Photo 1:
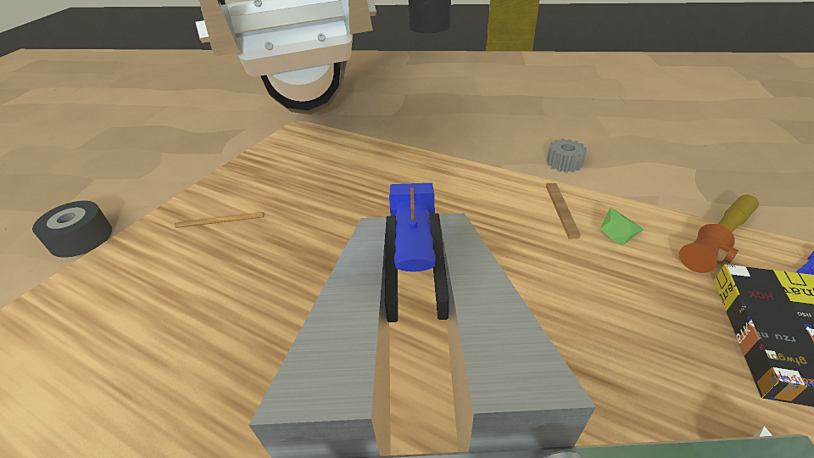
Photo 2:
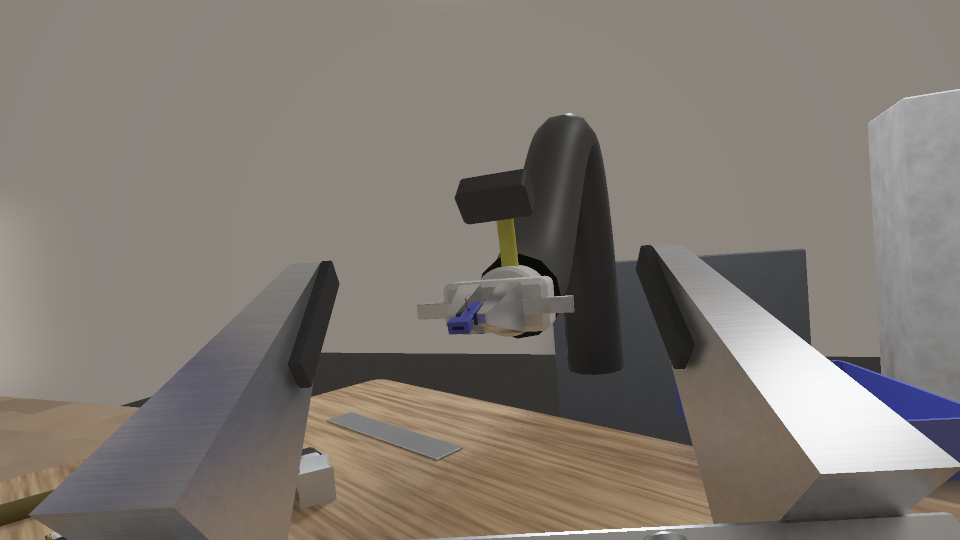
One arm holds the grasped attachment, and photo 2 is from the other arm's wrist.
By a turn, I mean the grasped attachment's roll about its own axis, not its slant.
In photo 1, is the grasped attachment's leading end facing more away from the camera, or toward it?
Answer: Away
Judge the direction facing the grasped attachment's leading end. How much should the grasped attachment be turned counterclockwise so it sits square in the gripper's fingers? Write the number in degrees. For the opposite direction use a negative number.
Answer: -1
